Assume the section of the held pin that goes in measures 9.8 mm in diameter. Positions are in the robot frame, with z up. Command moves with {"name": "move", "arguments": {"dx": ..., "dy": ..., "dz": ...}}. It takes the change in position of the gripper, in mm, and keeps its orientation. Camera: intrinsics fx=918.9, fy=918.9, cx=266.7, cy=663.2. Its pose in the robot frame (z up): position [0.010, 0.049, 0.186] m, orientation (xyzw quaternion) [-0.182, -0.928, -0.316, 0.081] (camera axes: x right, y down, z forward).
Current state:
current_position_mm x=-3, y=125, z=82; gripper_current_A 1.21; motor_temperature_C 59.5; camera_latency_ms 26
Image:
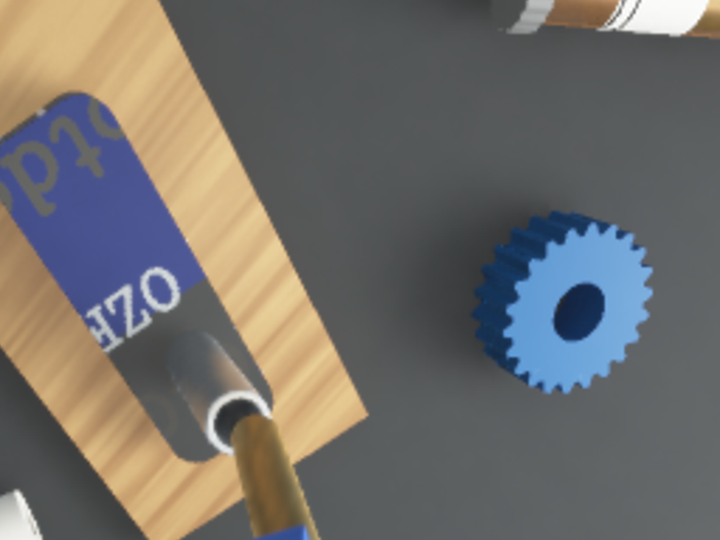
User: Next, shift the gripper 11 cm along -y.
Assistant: {"name": "move", "arguments": {"dx": 0, "dy": -110, "dz": 0}}

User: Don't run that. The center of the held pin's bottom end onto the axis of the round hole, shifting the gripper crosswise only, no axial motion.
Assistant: {"name": "move", "arguments": {"dx": 1, "dy": 0, "dz": 0}}
